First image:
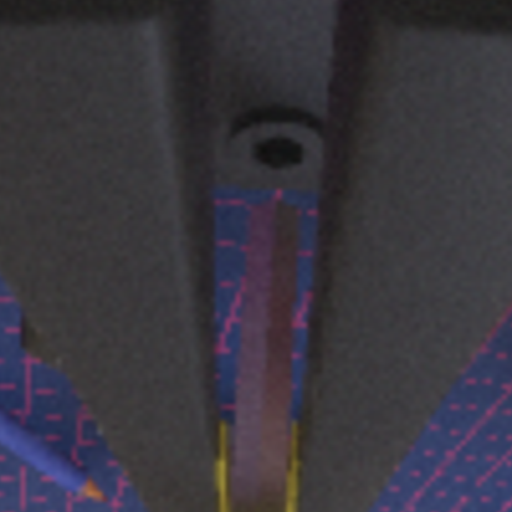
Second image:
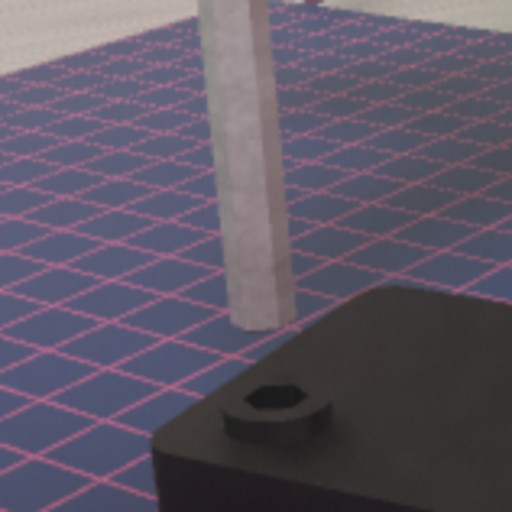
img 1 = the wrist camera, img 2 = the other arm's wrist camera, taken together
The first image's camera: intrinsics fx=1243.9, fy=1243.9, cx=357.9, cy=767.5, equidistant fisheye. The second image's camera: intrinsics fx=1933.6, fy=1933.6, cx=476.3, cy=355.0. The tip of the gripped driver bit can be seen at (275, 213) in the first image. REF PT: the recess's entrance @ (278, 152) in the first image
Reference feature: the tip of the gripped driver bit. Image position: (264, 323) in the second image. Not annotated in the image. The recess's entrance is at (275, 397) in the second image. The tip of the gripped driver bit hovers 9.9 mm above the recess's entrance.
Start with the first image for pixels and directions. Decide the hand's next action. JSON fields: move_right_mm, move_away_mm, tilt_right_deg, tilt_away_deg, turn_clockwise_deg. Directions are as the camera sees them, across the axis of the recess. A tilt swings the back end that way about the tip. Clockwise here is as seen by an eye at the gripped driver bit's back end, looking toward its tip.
{"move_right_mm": 0.1, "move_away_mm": -1.0, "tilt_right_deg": 2, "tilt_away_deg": 2, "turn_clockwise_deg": 2}
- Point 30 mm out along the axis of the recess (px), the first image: (272, 335)
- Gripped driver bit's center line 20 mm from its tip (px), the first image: (267, 336)
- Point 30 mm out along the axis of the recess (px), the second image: (255, 157)
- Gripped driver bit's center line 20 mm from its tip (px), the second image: (247, 159)
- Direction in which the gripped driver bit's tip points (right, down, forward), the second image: [0.05, 0.93, 0.37]
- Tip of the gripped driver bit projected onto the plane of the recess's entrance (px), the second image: (270, 400)
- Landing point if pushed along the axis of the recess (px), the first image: (277, 156)
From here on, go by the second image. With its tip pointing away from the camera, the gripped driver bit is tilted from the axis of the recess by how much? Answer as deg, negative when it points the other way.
-2.2
